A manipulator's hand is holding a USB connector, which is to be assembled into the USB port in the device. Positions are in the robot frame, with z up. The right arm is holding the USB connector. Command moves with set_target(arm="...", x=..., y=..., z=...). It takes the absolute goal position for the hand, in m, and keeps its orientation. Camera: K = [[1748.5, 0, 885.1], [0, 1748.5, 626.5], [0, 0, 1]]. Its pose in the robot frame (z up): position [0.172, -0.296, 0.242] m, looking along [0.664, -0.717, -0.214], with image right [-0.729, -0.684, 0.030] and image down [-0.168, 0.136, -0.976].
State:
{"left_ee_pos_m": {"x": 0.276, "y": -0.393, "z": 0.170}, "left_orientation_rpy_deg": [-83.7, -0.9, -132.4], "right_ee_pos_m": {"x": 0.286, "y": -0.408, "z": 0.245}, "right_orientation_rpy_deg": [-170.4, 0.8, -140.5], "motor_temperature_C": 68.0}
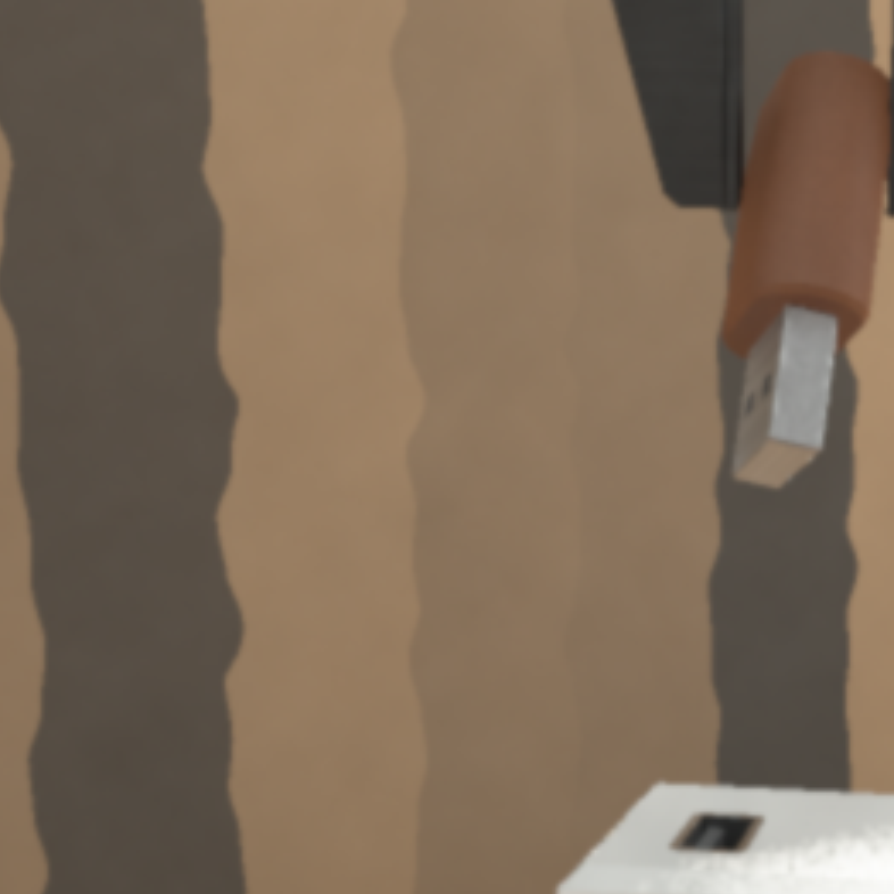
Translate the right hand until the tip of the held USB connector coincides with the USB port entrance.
set_target(arm="right", x=0.286, y=-0.402, z=0.214)
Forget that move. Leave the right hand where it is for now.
set_target(arm="right", x=0.286, y=-0.408, z=0.245)
